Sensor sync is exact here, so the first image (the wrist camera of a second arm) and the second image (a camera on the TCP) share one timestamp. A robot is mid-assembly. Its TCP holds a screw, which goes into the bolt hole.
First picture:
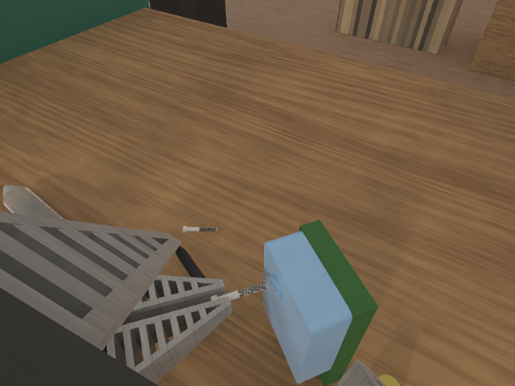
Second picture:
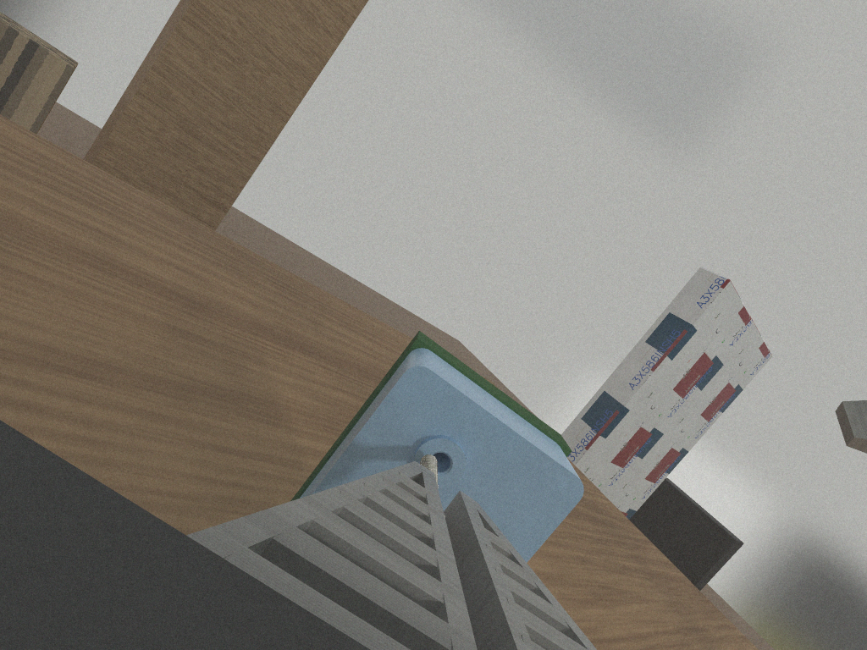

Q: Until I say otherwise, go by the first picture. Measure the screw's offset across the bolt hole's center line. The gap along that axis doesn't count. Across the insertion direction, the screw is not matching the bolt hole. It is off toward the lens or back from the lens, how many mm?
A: Back from the lens, 2 mm.
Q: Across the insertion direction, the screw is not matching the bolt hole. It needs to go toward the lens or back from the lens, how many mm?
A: Toward the lens, 2 mm.
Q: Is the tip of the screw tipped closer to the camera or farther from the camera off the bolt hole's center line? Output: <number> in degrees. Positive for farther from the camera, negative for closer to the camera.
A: +2
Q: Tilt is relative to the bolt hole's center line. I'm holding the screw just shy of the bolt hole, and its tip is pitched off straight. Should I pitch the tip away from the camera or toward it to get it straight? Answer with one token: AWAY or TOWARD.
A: TOWARD
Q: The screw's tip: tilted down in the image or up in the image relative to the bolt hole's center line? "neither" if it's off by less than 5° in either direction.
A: neither
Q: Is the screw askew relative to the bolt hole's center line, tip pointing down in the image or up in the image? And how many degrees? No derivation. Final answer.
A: Down, 2°
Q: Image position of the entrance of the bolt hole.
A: [274, 288]
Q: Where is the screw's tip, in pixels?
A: [266, 285]
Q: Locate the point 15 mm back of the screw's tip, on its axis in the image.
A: [239, 293]
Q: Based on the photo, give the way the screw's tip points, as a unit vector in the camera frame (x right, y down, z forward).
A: [0.93, -0.22, 0.28]
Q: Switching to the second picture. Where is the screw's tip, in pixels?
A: [428, 462]
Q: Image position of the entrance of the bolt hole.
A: [439, 463]
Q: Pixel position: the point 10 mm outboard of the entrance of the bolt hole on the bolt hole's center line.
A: [440, 483]
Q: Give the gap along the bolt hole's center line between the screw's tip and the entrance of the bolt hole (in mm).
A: 3 mm
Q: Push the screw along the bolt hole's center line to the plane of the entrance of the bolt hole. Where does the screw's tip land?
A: [428, 456]
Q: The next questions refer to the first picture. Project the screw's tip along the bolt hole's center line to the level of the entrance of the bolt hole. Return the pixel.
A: [272, 283]
